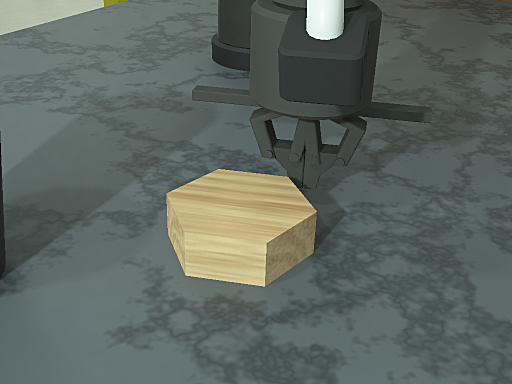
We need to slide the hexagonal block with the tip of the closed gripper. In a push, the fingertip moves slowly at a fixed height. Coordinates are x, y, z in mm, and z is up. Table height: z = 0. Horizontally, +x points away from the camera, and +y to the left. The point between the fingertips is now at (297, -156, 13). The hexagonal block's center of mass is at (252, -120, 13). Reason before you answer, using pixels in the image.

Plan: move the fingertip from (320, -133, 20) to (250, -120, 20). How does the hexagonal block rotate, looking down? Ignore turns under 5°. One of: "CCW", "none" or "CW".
Center of mass: (239, 223)
Path: (264, 154) to (240, 212)
The line of the push goes through the center of mass.
That leaves almost no lever to turn it.
Answer: none
